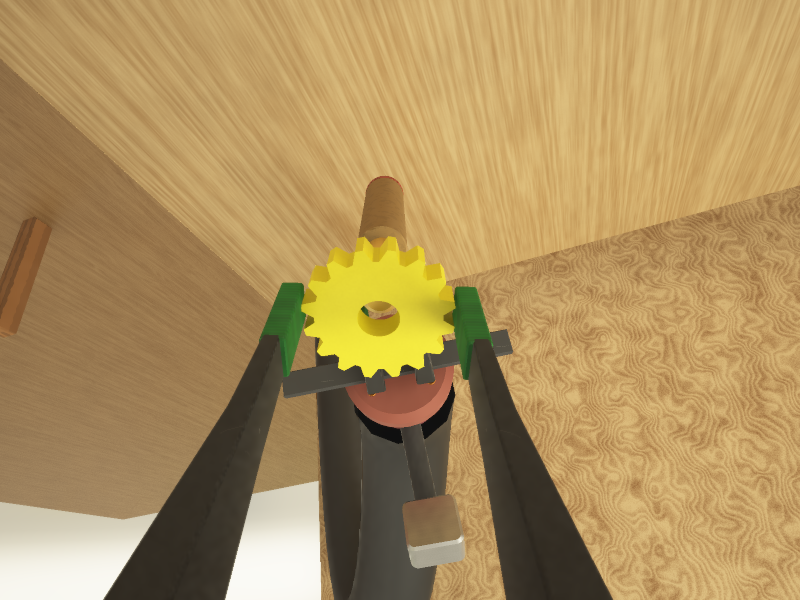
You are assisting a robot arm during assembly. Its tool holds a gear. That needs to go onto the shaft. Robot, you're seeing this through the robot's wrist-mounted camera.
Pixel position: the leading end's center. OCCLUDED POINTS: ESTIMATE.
(379, 302)
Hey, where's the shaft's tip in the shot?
(379, 298)
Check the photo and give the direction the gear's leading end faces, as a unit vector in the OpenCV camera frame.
[0.00, -0.53, 0.85]
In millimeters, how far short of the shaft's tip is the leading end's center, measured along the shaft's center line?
3.0 mm
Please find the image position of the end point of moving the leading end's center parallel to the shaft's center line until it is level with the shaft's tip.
(379, 298)
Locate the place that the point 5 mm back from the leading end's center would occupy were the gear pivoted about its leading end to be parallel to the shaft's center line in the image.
(379, 310)
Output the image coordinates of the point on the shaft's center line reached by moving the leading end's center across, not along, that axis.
(379, 303)
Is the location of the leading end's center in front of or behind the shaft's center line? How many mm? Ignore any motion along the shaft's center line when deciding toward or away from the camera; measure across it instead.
in front, 0.1 mm
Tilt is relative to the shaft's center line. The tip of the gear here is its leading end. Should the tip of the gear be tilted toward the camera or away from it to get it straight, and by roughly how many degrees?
Away from the camera, 5°
